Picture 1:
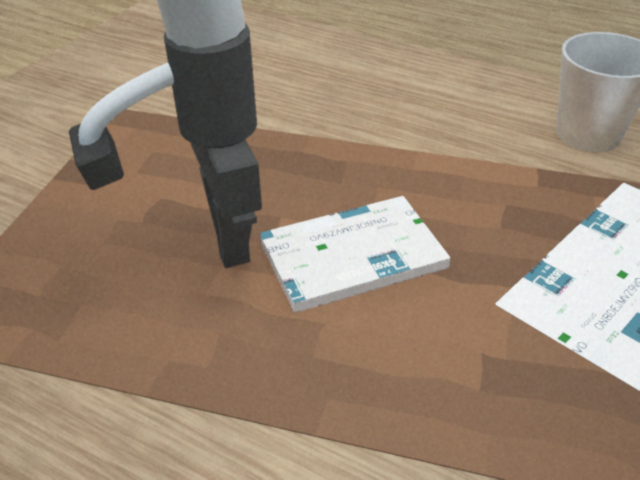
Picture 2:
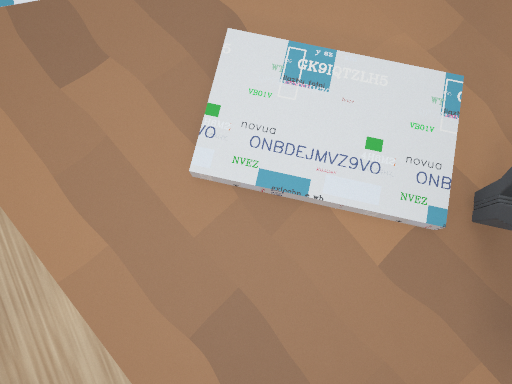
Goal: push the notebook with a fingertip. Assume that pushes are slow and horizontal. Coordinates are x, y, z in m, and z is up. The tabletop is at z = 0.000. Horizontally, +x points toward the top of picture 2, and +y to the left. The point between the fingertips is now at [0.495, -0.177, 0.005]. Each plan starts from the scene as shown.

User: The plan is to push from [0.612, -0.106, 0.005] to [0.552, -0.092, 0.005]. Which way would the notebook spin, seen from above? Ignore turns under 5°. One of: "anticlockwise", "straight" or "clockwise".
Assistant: straight

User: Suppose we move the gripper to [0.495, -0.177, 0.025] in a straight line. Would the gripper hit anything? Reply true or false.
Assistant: false

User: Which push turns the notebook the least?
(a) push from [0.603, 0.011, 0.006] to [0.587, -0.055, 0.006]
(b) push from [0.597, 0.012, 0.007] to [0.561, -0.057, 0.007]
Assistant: (b)
